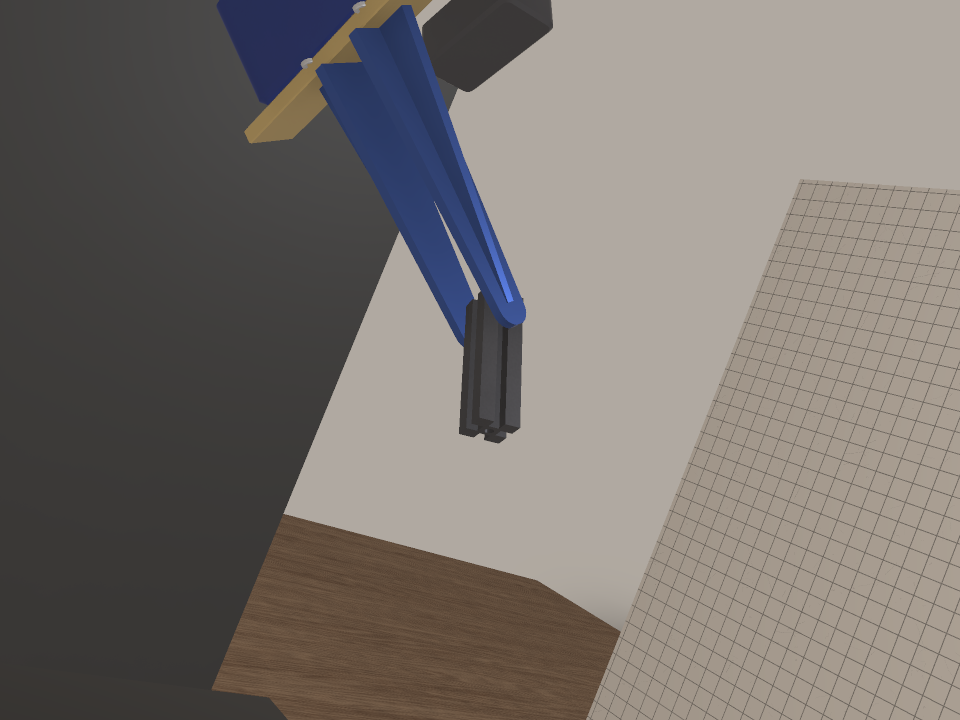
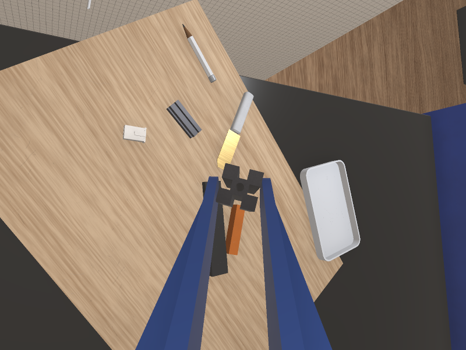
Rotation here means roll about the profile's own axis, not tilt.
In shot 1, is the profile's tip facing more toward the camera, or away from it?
Toward

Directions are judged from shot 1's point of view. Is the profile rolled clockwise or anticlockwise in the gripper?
Anticlockwise
